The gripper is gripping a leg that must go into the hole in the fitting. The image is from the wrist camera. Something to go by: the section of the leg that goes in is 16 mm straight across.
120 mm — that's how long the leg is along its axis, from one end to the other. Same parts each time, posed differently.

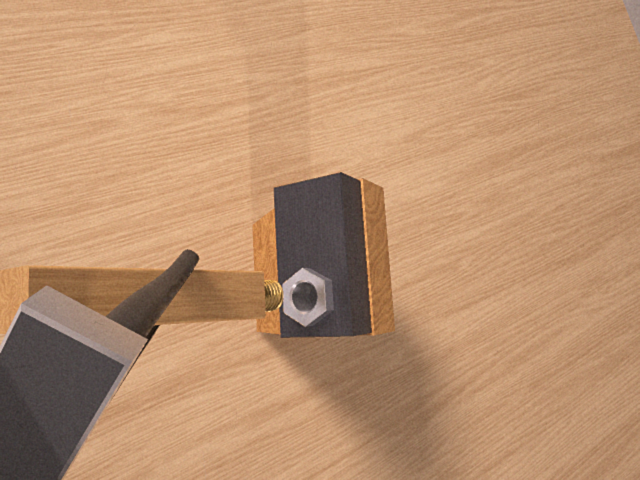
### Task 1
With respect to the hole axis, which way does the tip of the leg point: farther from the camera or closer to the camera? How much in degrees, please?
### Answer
0°

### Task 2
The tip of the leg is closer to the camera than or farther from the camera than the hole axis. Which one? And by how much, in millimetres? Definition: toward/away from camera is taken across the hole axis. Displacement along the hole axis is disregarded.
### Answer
1.4 mm farther

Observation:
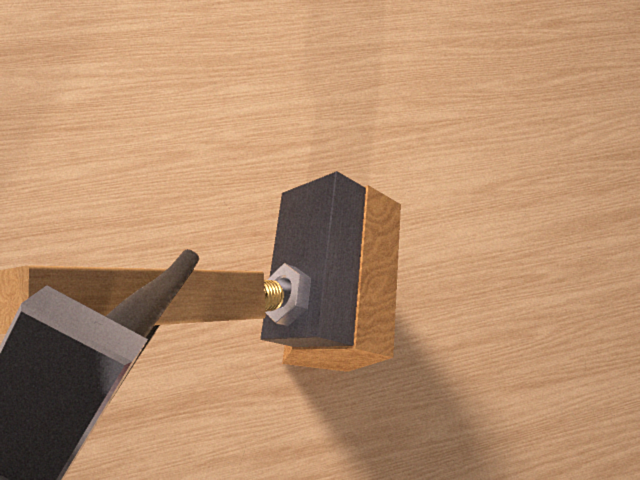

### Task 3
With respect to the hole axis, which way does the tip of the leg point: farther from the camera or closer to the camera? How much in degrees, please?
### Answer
19° farther

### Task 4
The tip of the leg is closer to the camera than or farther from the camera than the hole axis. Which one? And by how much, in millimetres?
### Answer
4.9 mm closer

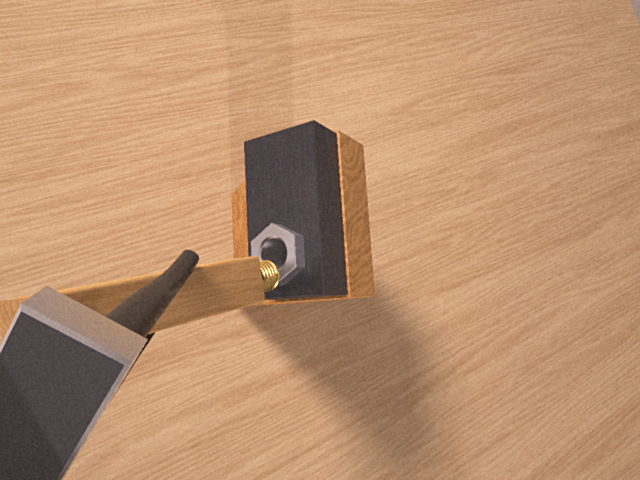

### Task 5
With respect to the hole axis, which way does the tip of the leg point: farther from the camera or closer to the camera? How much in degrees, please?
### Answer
4° farther

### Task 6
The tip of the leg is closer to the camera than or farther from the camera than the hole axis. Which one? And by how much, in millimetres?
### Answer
1.3 mm farther

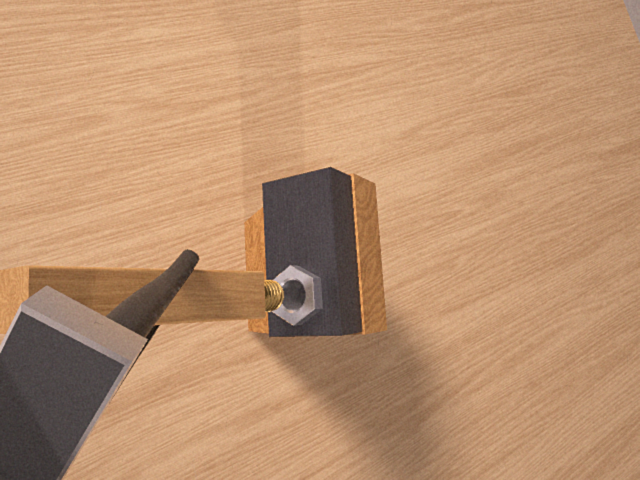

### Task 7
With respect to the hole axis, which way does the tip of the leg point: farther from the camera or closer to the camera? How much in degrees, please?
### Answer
0°

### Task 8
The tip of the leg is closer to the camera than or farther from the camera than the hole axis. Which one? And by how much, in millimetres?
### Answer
0.0 mm

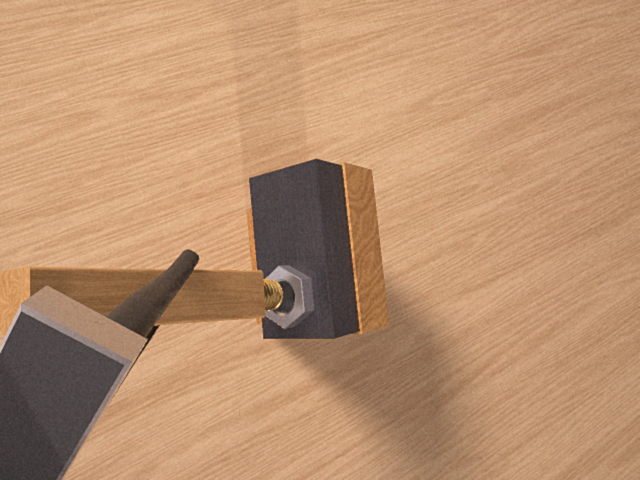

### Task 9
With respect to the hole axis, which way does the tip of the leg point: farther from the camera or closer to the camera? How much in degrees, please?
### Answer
5° farther

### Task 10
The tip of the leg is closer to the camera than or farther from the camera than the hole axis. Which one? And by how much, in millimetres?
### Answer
2.1 mm farther

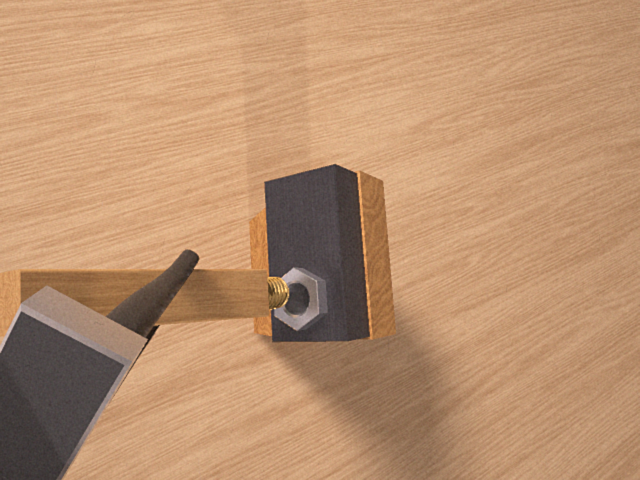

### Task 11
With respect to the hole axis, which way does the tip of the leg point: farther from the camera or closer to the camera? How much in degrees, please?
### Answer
2° closer

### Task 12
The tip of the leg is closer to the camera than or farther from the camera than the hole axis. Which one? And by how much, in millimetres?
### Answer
3.8 mm farther

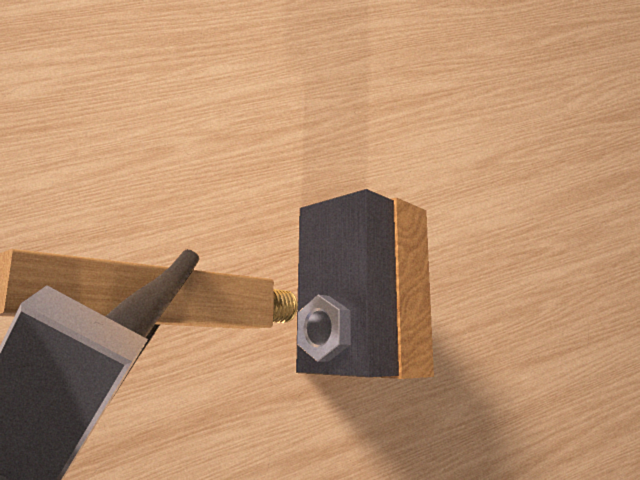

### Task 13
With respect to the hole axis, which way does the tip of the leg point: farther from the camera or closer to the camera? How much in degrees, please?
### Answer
2° farther

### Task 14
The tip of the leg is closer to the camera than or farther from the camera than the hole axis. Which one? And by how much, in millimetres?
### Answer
10.3 mm farther

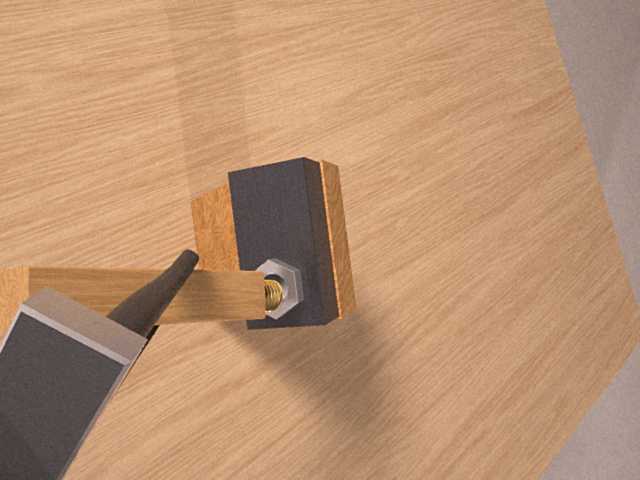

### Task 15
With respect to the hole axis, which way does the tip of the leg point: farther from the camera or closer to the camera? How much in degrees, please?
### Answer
8° closer

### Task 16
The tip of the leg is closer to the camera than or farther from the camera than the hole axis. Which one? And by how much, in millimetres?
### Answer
5.4 mm closer
